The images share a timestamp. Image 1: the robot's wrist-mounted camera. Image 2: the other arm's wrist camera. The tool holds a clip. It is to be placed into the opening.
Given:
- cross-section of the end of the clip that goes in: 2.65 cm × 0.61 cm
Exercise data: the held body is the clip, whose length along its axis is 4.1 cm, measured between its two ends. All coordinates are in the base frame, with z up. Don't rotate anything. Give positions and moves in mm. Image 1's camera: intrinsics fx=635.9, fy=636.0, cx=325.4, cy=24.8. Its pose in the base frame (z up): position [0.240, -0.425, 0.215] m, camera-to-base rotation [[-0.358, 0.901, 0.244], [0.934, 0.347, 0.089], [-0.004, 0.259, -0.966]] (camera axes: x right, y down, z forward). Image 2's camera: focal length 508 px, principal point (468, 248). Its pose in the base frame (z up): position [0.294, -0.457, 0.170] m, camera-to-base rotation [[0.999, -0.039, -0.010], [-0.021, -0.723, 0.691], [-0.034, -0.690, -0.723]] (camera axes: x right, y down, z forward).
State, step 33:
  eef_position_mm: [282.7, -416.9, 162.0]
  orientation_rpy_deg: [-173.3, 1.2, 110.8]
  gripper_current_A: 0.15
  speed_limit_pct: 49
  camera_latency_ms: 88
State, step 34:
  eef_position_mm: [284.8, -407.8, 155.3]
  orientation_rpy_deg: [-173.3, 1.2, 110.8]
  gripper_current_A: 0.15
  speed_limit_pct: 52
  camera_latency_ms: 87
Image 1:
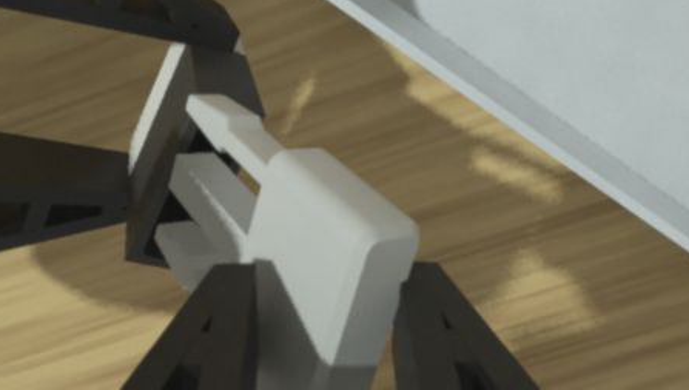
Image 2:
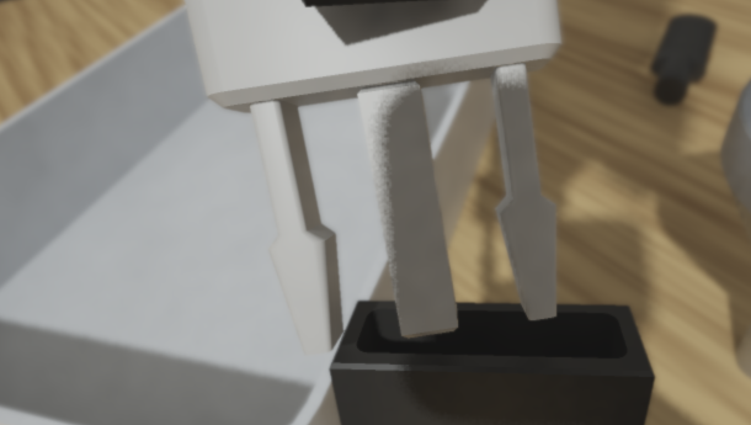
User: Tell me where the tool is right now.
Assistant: [284.8, -407.8, 155.3]
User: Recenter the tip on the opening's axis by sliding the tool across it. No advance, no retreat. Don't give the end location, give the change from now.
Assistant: [5.9, 2.6, -0.9]
